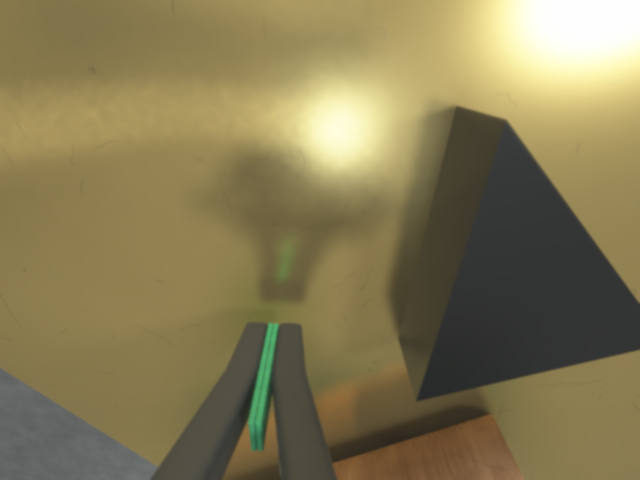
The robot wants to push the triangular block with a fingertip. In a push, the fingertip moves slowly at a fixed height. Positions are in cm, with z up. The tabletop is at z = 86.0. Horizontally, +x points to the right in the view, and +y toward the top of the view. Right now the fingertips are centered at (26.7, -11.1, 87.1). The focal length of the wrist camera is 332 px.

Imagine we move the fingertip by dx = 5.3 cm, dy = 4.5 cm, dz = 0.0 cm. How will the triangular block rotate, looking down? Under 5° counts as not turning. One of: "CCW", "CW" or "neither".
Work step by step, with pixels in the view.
The push goes from (274, 335) to (474, 200).
In the view, it goes mostly right.
The center of mass is at (502, 280).
The push's line passes above the center of mass.
Pushing right, above the center of mass, turns it clockwise.
Answer: CW

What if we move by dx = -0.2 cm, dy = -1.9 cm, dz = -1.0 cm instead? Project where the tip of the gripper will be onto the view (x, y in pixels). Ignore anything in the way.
(274, 356)
